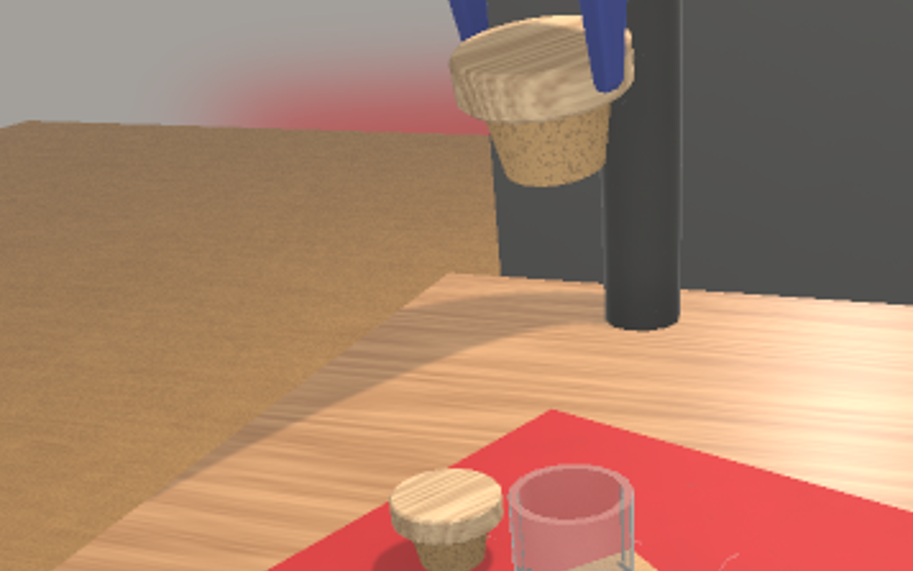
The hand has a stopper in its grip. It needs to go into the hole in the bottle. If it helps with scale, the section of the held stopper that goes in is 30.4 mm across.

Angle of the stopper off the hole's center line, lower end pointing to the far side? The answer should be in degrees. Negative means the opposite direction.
9

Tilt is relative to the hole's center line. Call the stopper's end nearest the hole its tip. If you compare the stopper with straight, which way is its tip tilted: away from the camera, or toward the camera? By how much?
Away from the camera, 9 degrees
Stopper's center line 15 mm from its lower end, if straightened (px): (552, 99)
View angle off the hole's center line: 62°
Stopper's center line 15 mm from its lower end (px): (546, 102)
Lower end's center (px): (555, 165)

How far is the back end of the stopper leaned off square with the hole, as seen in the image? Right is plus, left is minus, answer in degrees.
-5°

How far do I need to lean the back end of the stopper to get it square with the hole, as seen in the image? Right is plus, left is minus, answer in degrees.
5°
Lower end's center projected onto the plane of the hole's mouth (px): (570, 493)
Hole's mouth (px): (570, 493)
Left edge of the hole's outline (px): (517, 495)
